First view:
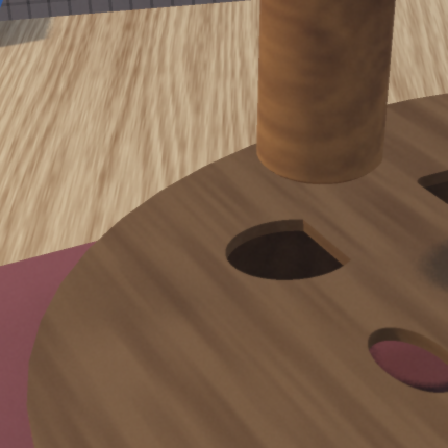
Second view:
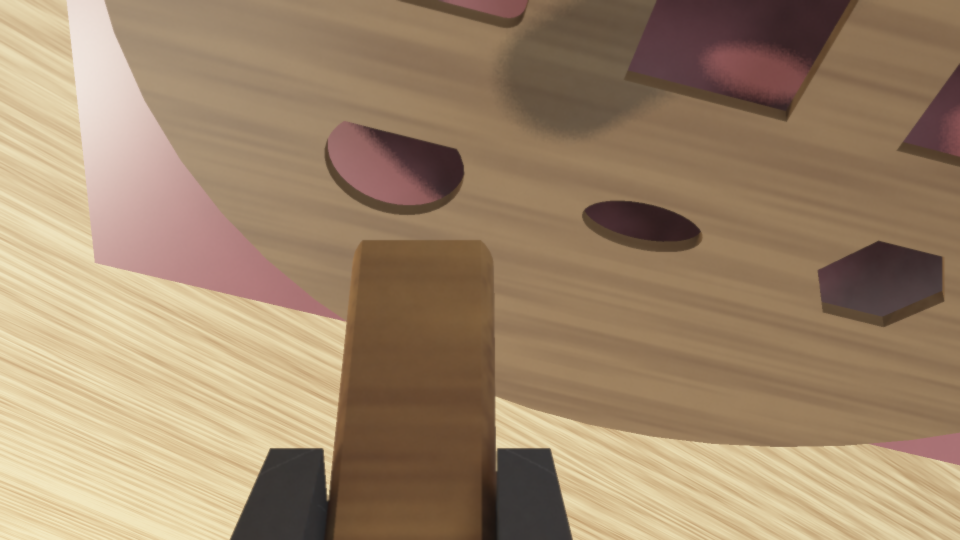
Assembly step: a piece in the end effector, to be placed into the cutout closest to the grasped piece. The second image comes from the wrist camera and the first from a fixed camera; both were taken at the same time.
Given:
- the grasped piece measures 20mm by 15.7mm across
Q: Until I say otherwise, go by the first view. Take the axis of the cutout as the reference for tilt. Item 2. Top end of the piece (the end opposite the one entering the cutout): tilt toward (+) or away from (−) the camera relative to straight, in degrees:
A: 6.1°
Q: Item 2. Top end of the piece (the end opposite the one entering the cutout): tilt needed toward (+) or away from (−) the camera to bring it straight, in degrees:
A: -6.1°
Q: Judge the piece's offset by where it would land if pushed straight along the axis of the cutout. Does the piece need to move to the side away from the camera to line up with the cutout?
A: Yes
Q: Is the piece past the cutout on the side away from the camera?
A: No
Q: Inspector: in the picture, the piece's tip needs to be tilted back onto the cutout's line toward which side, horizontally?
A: Right
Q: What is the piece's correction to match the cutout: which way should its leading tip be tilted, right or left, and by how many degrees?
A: Right, 4.2 degrees
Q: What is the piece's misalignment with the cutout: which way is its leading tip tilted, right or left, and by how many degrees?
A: Left, 4.2 degrees
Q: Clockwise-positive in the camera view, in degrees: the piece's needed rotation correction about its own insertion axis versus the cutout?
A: 12.2°
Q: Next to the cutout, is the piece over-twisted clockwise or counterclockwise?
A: counterclockwise
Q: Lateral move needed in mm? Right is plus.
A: -5.4 mm
